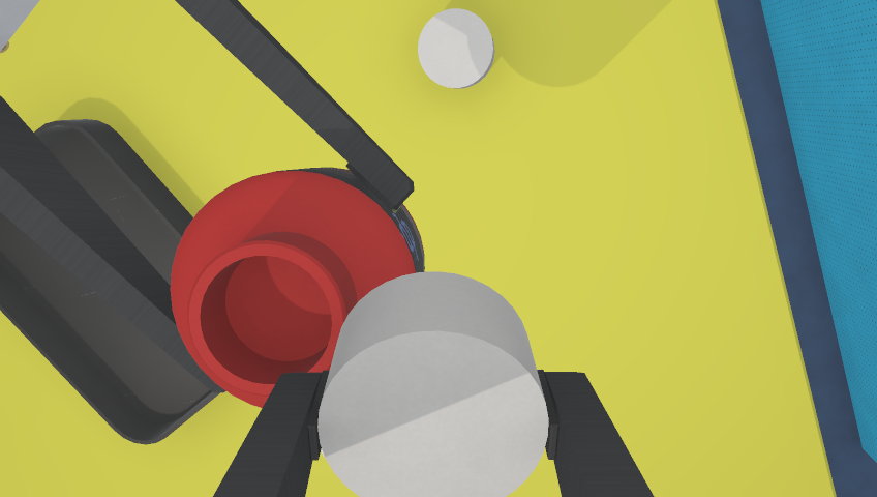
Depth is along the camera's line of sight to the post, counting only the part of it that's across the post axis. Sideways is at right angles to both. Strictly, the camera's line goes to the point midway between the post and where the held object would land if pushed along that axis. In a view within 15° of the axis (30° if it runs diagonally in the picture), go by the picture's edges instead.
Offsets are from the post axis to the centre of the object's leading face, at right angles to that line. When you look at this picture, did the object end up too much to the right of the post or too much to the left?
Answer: right
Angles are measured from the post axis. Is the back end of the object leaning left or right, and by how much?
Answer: Right, 8°
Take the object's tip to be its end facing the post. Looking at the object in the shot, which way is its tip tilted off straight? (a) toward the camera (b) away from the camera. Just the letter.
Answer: a
